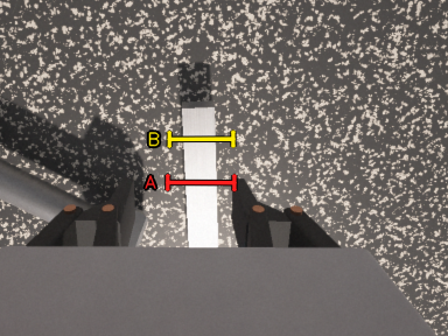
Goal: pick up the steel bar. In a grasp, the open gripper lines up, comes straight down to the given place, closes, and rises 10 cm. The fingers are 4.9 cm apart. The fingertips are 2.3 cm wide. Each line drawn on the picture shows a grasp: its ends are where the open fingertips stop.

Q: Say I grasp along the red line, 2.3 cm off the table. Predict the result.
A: The fingers miss it, and close on air.
